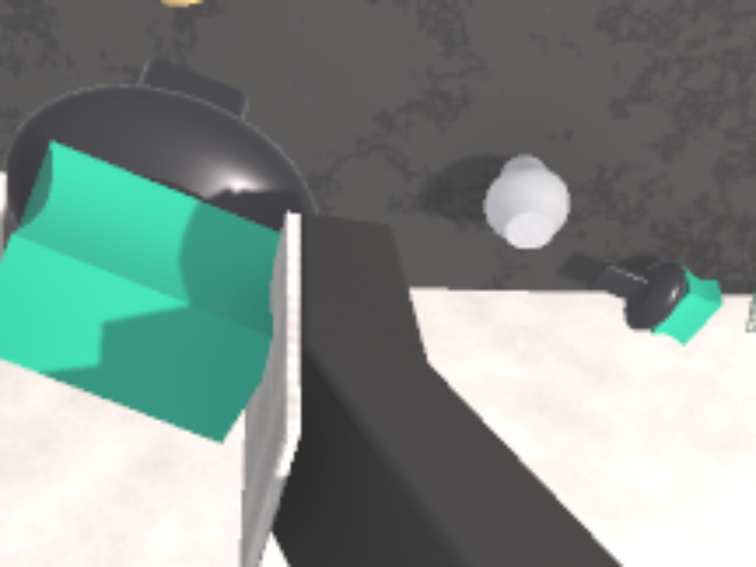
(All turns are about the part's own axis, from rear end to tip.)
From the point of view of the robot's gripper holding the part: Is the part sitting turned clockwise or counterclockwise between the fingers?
clockwise
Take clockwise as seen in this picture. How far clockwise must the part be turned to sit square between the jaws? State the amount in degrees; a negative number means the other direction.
-14
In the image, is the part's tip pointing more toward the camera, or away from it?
away
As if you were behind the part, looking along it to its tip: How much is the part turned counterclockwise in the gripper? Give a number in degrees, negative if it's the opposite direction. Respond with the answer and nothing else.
-14
